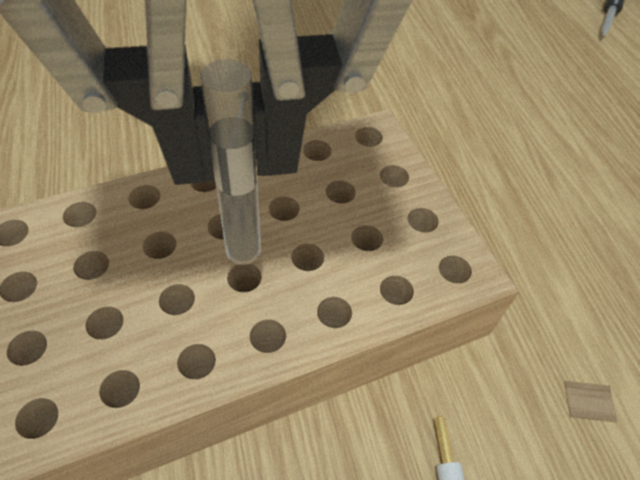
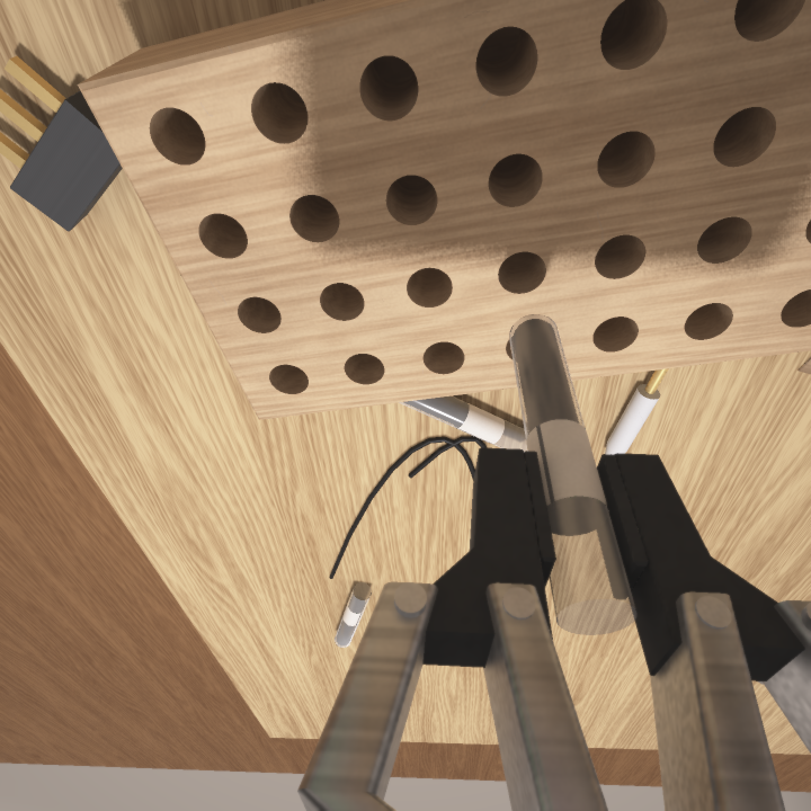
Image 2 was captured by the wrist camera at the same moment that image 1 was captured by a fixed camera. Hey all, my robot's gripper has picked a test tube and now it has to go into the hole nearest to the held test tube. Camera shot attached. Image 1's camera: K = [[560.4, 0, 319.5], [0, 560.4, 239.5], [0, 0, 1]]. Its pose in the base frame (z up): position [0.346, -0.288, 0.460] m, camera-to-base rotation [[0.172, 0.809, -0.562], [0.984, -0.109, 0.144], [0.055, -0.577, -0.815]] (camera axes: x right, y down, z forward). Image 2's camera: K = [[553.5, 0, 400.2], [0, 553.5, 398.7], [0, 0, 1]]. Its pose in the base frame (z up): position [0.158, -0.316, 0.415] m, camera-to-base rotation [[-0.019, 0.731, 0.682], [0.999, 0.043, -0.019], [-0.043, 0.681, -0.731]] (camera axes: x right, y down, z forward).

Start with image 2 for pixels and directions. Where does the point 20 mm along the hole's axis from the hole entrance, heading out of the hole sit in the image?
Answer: [531, 315]
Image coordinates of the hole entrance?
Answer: [522, 273]
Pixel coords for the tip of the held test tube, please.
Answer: [532, 331]
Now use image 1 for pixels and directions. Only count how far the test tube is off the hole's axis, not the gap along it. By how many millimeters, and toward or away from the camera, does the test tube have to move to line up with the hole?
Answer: 3.4 mm away from the camera.
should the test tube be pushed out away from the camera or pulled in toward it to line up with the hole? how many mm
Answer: pushed out away from the camera, 3.4 mm
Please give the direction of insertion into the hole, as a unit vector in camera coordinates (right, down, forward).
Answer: [-0.06, 0.58, 0.81]
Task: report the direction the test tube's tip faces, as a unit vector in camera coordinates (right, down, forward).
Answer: [-0.06, 0.58, 0.81]
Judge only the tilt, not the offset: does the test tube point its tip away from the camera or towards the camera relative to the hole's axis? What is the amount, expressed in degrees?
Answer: 0°
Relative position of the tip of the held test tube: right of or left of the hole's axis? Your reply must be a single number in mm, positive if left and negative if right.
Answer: -0.6
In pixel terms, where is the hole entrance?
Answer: [244, 277]
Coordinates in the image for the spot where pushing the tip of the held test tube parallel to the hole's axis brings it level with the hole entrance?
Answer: [247, 285]
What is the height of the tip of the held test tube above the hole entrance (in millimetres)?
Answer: 22.3 mm
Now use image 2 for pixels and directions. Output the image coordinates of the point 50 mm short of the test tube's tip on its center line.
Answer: [568, 494]
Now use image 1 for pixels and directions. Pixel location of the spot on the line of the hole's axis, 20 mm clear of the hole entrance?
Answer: [241, 247]
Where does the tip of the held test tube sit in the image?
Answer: [243, 251]
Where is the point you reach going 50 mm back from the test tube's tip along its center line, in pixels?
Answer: [233, 146]
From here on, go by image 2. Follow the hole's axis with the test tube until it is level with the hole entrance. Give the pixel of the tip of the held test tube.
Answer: [522, 284]
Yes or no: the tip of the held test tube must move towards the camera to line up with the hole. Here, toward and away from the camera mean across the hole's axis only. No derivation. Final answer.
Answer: Yes
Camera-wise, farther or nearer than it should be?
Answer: Farther
